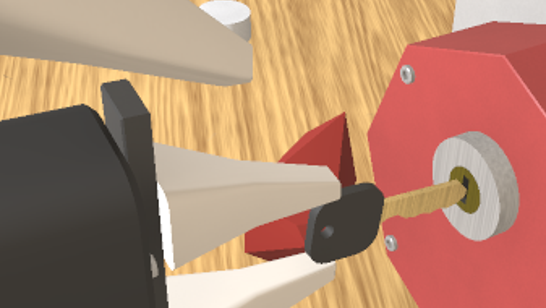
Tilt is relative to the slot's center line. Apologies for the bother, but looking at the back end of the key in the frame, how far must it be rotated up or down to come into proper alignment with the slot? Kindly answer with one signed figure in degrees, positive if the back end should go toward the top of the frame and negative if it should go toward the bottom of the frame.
-4°
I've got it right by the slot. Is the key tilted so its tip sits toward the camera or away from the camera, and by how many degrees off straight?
Tip away from the camera, 5°
